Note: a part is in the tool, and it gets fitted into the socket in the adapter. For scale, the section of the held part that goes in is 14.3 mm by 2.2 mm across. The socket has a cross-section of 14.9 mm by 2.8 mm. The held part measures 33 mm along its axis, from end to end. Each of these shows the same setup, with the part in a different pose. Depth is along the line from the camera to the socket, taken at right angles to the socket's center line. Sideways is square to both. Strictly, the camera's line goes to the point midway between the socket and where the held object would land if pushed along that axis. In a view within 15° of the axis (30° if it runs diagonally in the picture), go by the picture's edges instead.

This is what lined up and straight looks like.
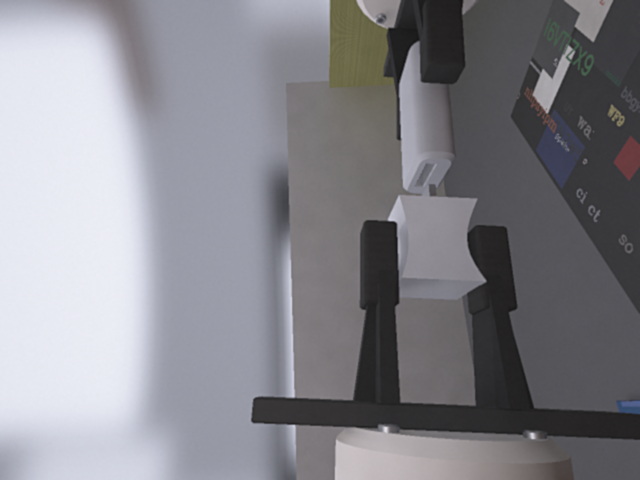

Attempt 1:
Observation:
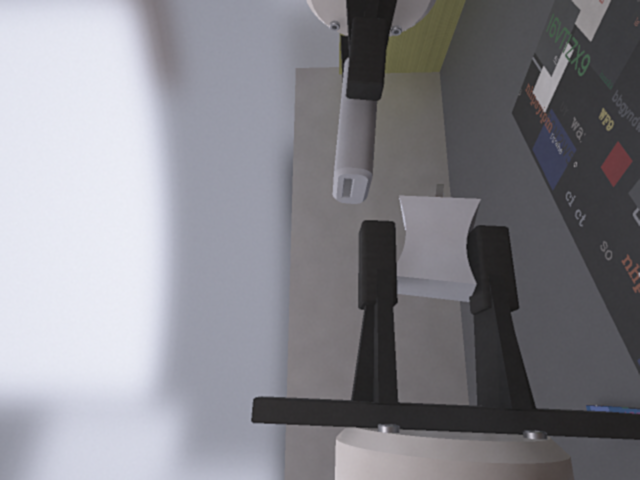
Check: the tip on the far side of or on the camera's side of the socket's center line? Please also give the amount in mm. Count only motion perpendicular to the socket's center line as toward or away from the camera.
2.9 mm to the camera's side
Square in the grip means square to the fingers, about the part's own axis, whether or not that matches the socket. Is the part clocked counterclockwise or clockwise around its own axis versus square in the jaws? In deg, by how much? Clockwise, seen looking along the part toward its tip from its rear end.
16 deg counterclockwise
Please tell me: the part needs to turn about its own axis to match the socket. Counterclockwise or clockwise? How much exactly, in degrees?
15 deg clockwise
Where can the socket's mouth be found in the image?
(347, 188)
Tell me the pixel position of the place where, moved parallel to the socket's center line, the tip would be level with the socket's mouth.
(439, 186)
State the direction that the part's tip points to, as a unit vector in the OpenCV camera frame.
[0.17, -0.94, 0.31]

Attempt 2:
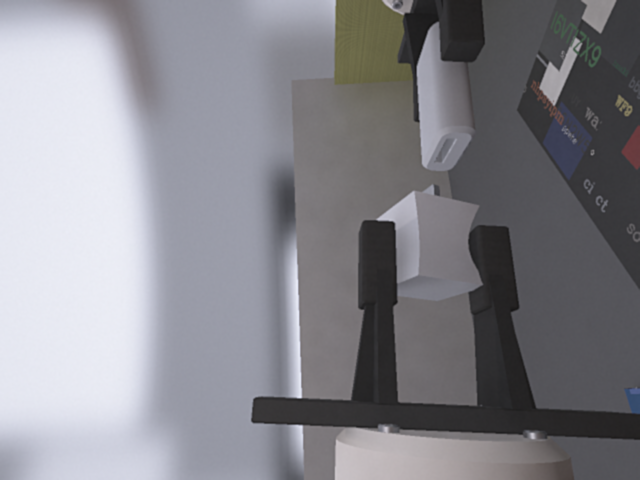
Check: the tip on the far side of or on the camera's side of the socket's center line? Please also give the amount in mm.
3.4 mm to the camera's side
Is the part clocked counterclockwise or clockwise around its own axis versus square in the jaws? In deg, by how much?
19 deg clockwise
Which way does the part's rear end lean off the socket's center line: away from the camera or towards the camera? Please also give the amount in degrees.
0 deg
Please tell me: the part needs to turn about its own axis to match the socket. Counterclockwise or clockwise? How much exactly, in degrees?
19 deg counterclockwise
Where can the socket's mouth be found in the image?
(444, 151)
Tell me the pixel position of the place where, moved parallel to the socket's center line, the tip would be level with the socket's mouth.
(420, 149)
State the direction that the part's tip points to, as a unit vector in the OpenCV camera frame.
[0.04, -0.94, 0.35]

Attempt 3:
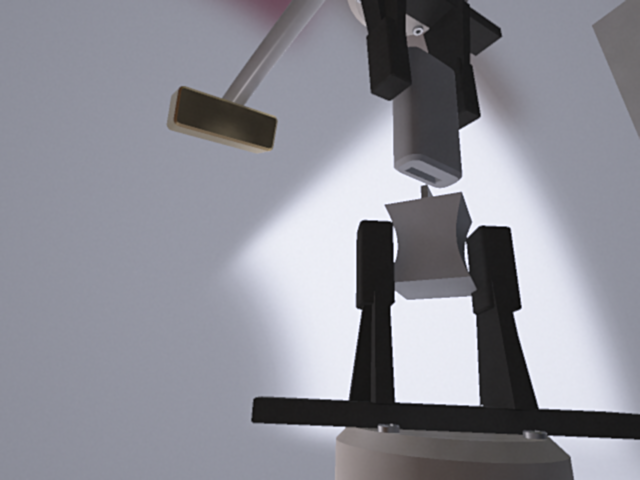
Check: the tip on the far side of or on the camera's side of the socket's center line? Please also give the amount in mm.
5.3 mm to the camera's side
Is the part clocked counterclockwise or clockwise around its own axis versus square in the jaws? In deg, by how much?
28 deg counterclockwise
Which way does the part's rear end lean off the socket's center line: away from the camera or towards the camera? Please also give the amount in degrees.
1 deg towards
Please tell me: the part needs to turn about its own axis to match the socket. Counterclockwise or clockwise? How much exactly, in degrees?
30 deg counterclockwise
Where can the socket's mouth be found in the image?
(424, 175)
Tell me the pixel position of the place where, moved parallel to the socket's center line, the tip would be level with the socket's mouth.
(427, 167)
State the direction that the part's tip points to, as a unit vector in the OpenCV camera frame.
[0.04, -0.94, 0.35]

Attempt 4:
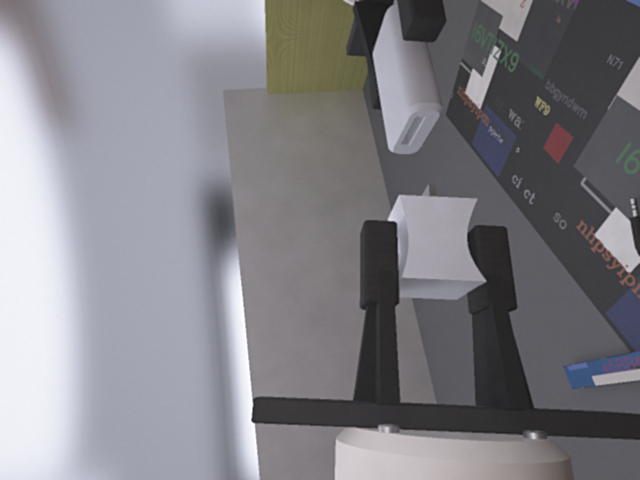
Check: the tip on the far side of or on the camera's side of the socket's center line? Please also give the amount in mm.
4.8 mm to the far side
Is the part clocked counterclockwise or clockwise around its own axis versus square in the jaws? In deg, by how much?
0 deg
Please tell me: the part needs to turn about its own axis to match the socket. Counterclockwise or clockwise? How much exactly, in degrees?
7 deg clockwise
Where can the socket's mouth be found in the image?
(412, 132)
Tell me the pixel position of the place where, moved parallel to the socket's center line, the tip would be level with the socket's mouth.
(415, 139)
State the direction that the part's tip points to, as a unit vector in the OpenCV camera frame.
[0.04, -0.94, 0.35]

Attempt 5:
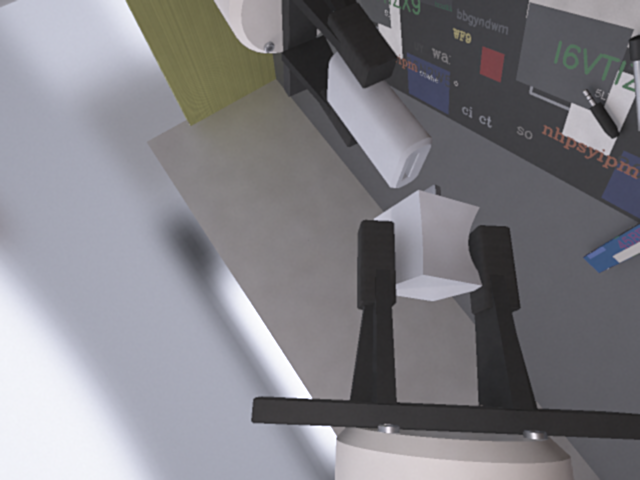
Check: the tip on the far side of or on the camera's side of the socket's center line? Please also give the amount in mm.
2.6 mm to the camera's side
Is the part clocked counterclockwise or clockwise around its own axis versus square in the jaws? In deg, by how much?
24 deg clockwise
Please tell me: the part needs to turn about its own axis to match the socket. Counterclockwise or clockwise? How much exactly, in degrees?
24 deg counterclockwise
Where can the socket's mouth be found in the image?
(409, 167)
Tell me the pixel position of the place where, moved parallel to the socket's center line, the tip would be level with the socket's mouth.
(404, 168)
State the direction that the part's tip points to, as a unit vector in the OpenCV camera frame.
[0.04, -0.94, 0.35]
